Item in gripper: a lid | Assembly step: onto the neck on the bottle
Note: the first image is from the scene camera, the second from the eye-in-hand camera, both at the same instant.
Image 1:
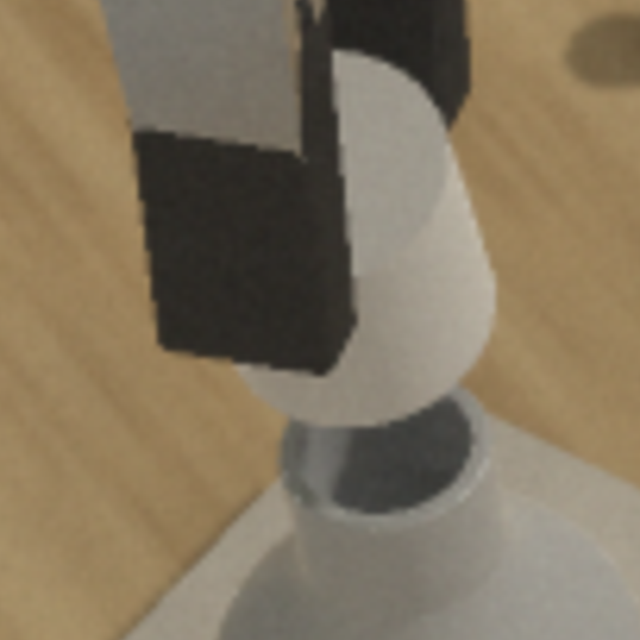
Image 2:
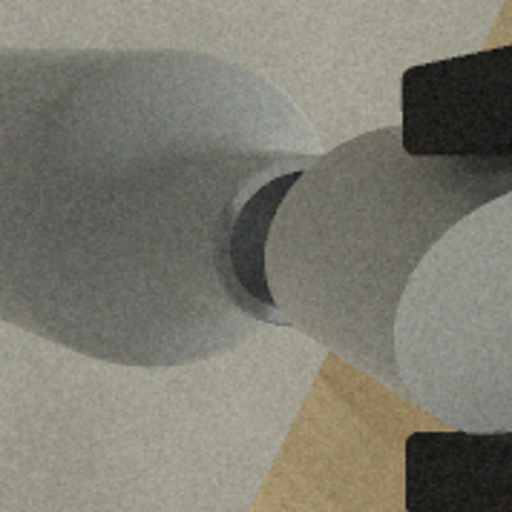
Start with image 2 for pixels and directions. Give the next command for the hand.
Tilt the lid's rear end 10 degrees toward the top of the picture, pivoting on its leading end. Shift the lid 2.2 mm toward the bottom of the picture and 1.2 mm further from the camera. Then slide it straight on.
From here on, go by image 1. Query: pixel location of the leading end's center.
[360, 311]
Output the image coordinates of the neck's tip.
[384, 445]
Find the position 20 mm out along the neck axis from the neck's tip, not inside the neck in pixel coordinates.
[357, 311]
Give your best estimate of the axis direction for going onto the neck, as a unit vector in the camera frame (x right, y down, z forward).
[0.04, 0.57, 0.82]
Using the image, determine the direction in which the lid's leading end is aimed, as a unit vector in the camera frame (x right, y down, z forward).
[0.09, 0.42, 0.90]
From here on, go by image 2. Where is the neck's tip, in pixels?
[303, 241]
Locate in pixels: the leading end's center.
[388, 239]
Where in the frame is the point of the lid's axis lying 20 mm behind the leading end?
[506, 297]
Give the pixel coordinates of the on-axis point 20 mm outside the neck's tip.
[409, 263]
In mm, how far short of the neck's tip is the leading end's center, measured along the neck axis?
17.2 mm
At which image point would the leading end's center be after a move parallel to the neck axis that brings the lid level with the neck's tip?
[299, 222]
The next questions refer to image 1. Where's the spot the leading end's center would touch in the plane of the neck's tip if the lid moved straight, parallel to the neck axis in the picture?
[384, 427]
